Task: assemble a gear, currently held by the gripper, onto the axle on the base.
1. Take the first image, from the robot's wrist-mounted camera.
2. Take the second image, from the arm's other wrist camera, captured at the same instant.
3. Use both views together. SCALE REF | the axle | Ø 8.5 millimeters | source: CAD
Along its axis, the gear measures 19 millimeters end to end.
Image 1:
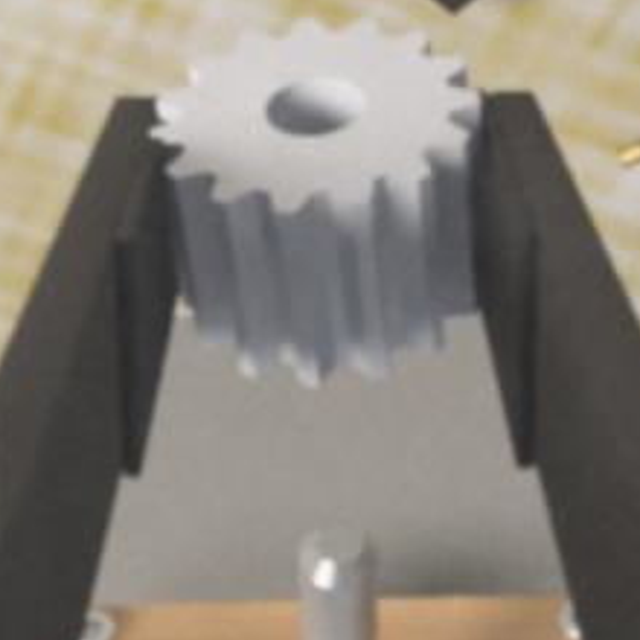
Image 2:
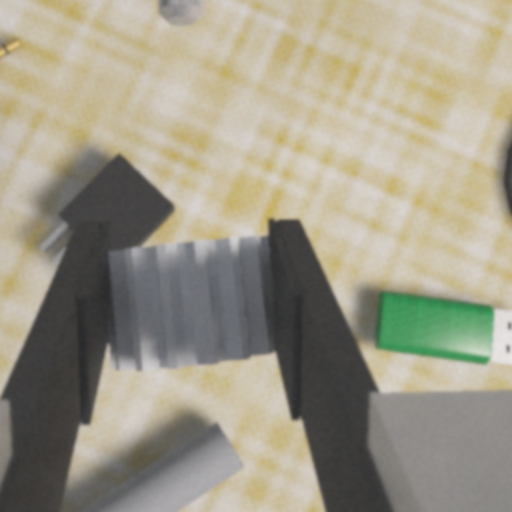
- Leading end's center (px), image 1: [335, 273]
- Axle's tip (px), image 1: [339, 544]
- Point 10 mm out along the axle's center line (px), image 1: [338, 482]
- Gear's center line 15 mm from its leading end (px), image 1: [319, 143]
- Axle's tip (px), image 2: [181, 21]
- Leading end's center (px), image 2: [184, 244]
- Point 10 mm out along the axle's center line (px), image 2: [182, 74]
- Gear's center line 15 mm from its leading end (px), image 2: [194, 333]
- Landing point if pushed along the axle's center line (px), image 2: [182, 20]
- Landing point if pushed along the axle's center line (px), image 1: [337, 549]
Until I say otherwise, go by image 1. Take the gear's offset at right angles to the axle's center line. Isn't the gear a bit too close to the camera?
Yes
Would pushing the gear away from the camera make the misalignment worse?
No
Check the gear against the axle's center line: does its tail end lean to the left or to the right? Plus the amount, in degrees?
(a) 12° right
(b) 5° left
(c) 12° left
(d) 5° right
b
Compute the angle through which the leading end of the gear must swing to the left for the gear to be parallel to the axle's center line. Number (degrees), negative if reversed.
5
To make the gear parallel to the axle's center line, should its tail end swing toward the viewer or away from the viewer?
Toward
